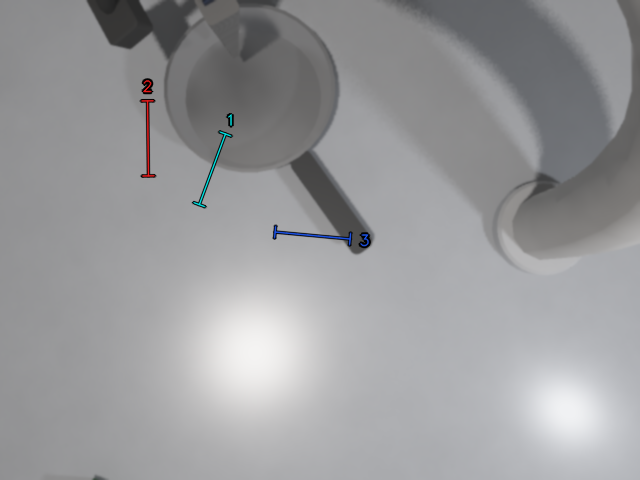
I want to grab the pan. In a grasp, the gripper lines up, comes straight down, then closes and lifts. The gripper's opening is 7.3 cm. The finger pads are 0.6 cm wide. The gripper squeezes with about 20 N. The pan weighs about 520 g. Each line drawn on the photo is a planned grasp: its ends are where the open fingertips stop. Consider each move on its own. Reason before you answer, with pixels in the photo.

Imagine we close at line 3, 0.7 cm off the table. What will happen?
Open fingertips: [275, 232] and [350, 238]
Way in: a finger hits the pan at [352, 234].
Answer: A finger hits the pan on the way in.

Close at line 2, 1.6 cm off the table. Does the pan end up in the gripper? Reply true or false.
Open fingertips: [147, 100] and [148, 175]
Way in: clear.
Between the pads: nothing. They close 1.8 cm to the side of it.
Answer: false
